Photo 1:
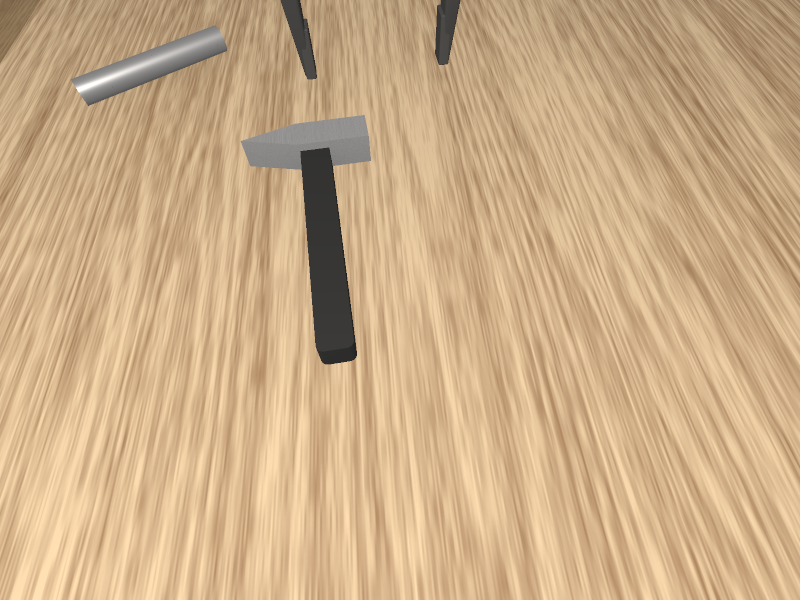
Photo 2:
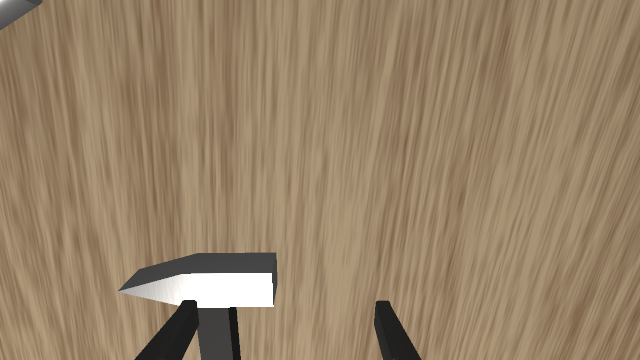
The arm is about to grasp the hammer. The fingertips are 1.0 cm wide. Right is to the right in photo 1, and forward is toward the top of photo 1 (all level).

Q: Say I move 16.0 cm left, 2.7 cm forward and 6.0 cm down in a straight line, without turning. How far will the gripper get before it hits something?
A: About 15.5 cm
